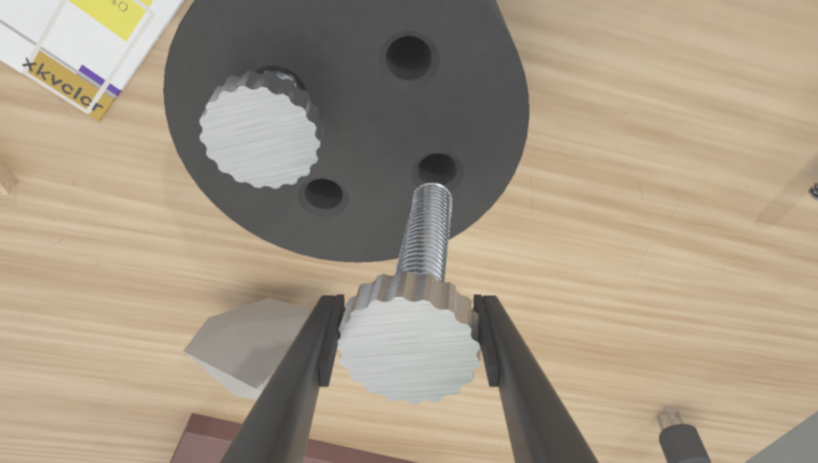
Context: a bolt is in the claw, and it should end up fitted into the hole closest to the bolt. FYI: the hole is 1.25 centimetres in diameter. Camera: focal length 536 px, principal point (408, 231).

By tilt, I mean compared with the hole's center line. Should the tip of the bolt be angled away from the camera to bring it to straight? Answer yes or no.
no

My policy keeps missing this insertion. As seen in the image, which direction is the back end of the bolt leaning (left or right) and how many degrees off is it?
Left, 7 degrees

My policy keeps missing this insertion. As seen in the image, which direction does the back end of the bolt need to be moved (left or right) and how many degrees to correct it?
Right, 7 degrees

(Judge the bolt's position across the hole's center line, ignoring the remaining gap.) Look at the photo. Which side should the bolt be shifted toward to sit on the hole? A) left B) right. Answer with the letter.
B

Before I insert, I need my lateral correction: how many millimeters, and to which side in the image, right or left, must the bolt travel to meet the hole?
2.2 mm, right

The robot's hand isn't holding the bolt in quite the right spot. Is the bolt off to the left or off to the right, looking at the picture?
It's off to the left.
